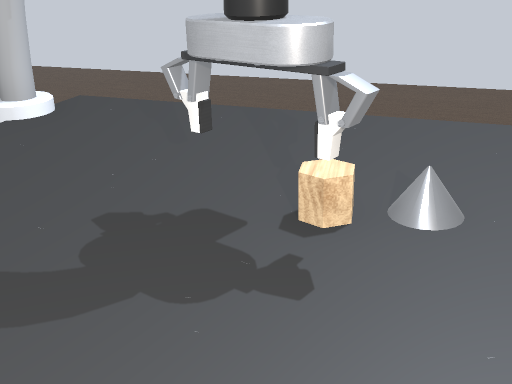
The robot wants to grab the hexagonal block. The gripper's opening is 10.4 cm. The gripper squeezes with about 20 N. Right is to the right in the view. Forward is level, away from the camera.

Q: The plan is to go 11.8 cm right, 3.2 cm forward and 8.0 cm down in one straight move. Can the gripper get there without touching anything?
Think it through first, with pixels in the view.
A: Path of the gripper's tip: [259, 142] to [402, 219]
Height above the table: 6.4 cm to -1.6 cm
After 9.1 cm, a finger hits the steel cone at [420, 205].
Answer: No.
